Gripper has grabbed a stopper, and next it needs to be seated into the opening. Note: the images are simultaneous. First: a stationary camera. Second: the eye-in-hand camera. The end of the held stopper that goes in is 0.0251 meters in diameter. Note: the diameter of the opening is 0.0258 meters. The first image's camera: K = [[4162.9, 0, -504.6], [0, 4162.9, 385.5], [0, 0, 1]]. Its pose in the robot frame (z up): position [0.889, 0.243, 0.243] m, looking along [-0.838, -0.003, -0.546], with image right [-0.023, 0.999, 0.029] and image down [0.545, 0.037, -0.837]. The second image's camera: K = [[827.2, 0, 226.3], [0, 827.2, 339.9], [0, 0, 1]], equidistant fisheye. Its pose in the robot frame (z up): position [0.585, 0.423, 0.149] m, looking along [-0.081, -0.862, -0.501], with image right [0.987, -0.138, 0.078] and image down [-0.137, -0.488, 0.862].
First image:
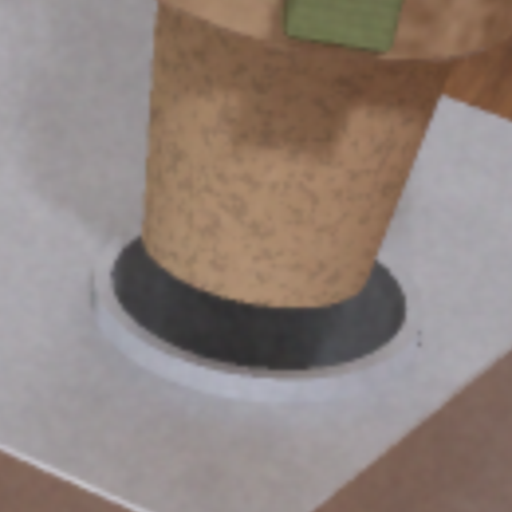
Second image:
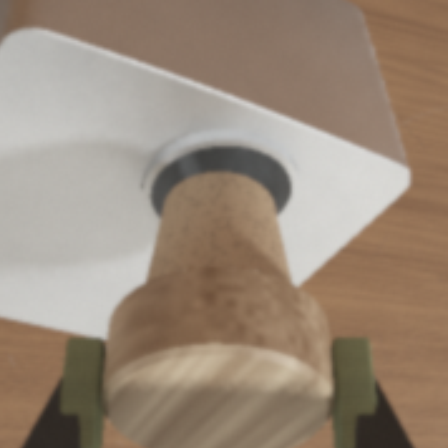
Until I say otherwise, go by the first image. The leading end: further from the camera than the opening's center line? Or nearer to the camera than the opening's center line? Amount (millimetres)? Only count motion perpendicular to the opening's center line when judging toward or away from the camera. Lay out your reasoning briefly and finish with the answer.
The first image: leading end at (254, 253), opening at (258, 290)
The second image: leading end at (219, 211), opening at (221, 194)
Let g be the gap along the axis, d the offset away from the first image's camera, and s the offset to the right in the first image
s ≈ -0.8 mm
In the first image it looks 3.2 mm out along the axis: 0.86 g + 0.51 d = 3.2
In the second image it looks -0.7 mm across the axis (right is positive): -0.99 d + 0.12 s = -0.7
Solving: g = 3.4 mm, d = 0.6 mm
Answer: further, 0.6 mm

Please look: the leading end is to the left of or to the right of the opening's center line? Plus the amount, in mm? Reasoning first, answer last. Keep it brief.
Leading end at (254, 253), opening at (258, 290)
Gap along the axis ≈ 3.4 mm
Pushed straight in, it lands at (250, 285)
Its miss has a component of 8.8 px to the left
Scale that way ≈ 11.54 px/mm
Offset = 8.8 / 11.54 = 0.8 mm
Answer: left, 0.8 mm

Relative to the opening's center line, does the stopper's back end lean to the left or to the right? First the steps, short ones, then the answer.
Leading end at (254, 253)
10 mm back along its center line: (277, 151)
If it were straight, that would be at (269, 154)
The difference has a component of 7.3 px to the right
At about 11.76 px/mm, that's 7.3 / 11.76 = 0.6 mm
Its back end leans asin(0.6 / 10) = 3° that way, so its leading end points to the left
Answer: right
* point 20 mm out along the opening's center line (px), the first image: (288, 91)
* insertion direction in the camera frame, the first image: [-0.03, 0.84, 0.55]
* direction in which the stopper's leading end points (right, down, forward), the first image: [-0.11, 0.87, 0.49]
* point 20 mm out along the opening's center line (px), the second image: (230, 285)
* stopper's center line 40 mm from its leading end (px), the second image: (218, 407)
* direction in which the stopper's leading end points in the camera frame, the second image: [0.00, -0.83, 0.56]
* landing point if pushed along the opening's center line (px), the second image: (218, 197)
